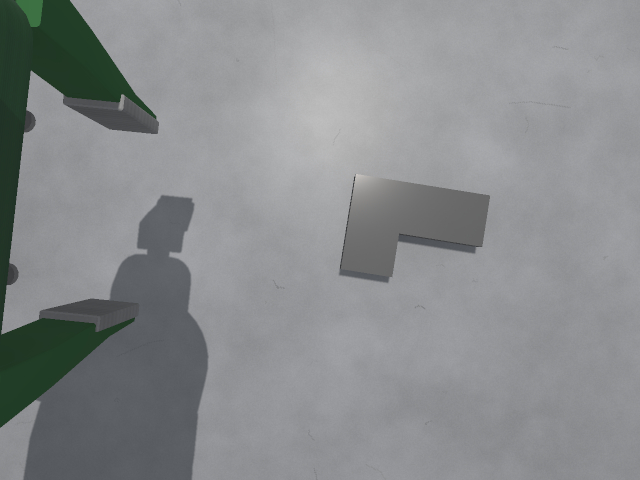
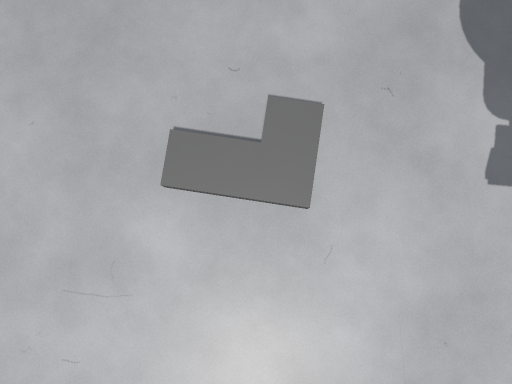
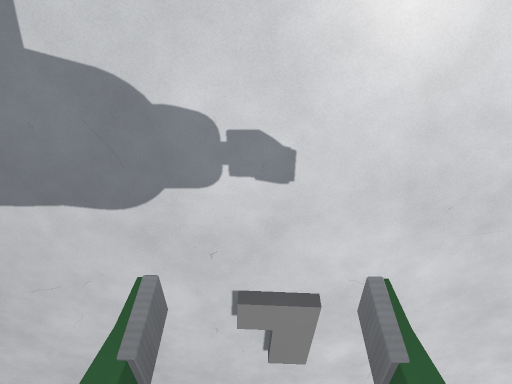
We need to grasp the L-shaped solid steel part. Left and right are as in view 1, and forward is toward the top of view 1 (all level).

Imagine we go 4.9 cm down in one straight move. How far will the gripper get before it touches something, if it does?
All the way
